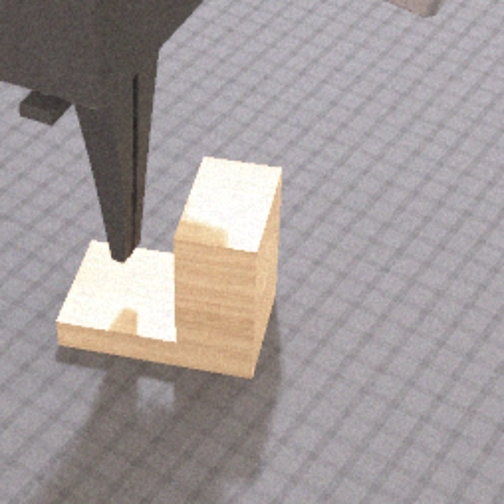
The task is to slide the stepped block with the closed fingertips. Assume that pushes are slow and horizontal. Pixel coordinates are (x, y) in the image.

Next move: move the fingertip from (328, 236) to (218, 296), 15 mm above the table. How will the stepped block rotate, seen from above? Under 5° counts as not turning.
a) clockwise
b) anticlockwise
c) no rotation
a
